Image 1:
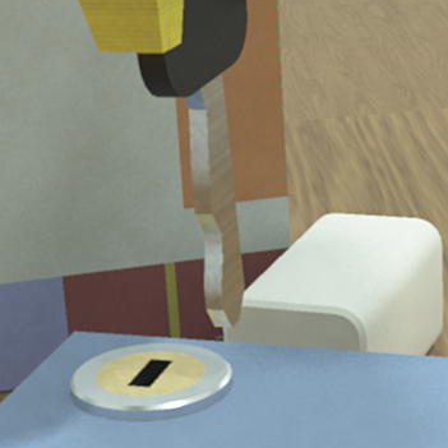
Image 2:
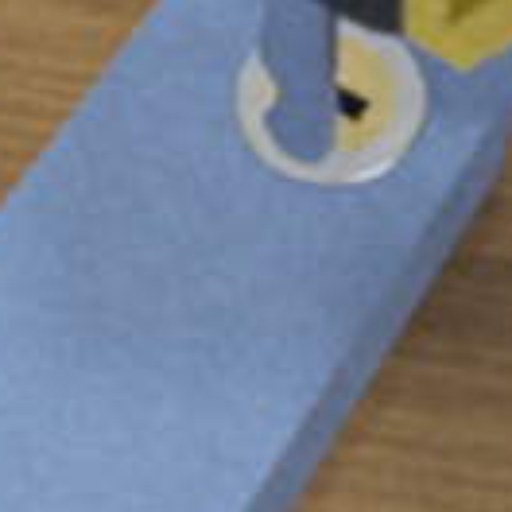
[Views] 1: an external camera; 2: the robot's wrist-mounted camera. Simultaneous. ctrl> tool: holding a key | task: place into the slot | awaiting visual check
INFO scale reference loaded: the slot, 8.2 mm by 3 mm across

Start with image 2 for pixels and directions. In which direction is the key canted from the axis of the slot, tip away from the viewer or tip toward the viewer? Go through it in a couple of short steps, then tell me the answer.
If it were straight, the key would be seen about 25° from end-on
It's seen about 27° from end-on
Its top leans 27 - 25 = 2° away from the viewer, so its tip points toward the viewer
Final answer: Toward
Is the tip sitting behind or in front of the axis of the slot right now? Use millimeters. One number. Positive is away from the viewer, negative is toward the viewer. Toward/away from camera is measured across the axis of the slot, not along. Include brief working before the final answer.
Image 2: tip at (296, 149), slot at (330, 94)
Image 1: tip at (227, 323), slot at (150, 373)
Let g be the gap along the axis, d the offset away from image 2's camera, and s the offset to the right in image 2
s ≈ -3.2 mm
In image 2 it looks -5.3 mm out along the axis: 0.46 g + 0.89 d + 0.02 s = -5.3
In image 1 it looks 5.1 mm out along the axis: 0.92 g - 0.05 d + 0.39 s = 5.1
Solving: g = 6.4 mm, d = -9.2 mm
Final answer: -9.2
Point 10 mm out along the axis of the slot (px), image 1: (143, 296)
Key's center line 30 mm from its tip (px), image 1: (199, 77)
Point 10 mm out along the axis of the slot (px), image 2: (332, 46)
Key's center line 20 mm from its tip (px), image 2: (294, 36)
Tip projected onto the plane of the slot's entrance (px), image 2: (296, 176)
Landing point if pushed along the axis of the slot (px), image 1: (230, 372)
